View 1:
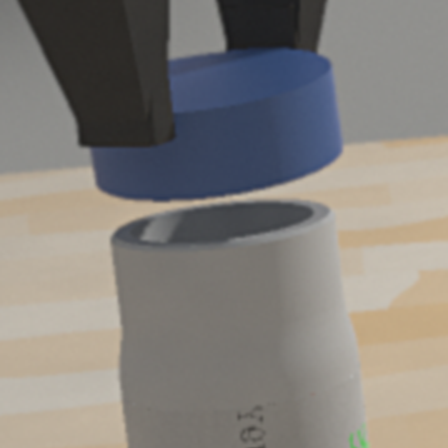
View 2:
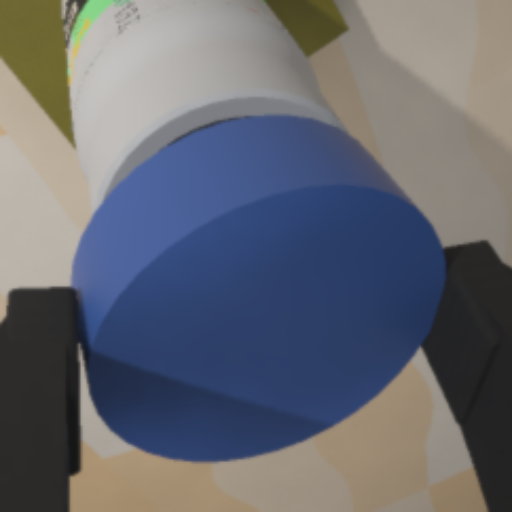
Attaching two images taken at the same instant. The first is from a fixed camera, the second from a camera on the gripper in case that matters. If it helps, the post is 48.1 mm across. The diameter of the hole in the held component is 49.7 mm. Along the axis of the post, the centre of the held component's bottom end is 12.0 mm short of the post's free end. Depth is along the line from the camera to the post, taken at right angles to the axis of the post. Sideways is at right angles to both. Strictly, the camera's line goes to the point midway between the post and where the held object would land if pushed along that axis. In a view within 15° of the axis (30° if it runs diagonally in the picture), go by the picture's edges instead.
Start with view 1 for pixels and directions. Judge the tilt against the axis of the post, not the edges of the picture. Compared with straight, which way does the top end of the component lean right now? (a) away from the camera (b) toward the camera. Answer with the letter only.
b
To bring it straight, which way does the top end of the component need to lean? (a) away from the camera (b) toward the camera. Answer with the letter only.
a
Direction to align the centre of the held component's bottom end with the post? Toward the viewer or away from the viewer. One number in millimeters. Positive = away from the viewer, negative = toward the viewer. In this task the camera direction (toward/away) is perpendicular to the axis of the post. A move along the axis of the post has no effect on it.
-1.7
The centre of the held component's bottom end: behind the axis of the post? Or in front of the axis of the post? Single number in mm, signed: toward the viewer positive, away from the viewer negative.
-1.7
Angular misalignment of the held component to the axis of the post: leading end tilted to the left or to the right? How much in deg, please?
2° right
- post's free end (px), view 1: (222, 221)
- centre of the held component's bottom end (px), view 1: (220, 165)
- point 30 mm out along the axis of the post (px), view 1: (206, 84)
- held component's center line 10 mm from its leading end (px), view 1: (213, 120)
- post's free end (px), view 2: (233, 217)
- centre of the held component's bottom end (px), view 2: (238, 263)
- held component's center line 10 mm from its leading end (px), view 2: (258, 304)
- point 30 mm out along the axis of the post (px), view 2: (276, 341)
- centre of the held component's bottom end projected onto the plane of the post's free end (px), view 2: (223, 218)
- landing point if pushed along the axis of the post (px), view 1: (226, 219)
